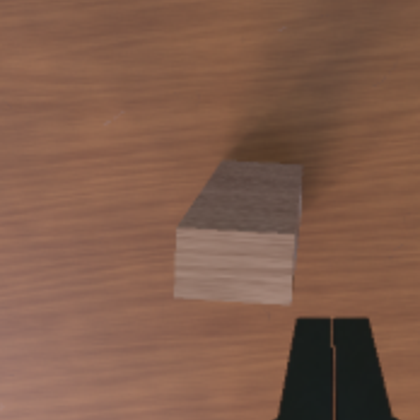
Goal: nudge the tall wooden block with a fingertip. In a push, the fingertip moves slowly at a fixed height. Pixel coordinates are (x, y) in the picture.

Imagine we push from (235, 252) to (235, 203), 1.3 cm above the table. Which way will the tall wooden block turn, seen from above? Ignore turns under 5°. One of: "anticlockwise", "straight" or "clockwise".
clockwise
